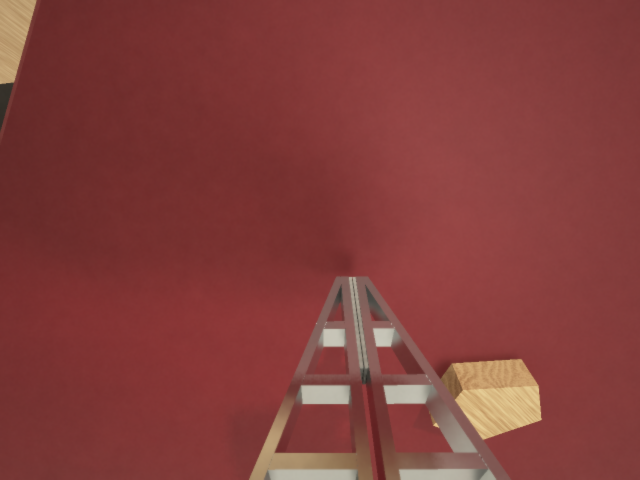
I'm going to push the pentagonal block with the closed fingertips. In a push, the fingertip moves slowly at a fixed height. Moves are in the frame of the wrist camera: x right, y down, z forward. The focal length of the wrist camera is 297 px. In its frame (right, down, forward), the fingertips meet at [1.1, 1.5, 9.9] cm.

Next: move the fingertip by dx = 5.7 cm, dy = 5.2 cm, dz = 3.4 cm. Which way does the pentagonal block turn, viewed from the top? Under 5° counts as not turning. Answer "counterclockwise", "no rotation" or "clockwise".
no rotation

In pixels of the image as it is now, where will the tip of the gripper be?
[469, 389]

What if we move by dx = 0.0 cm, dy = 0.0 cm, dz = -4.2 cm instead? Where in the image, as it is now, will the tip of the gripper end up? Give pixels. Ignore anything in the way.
[374, 317]

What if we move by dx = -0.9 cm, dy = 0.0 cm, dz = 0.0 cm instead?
[324, 284]
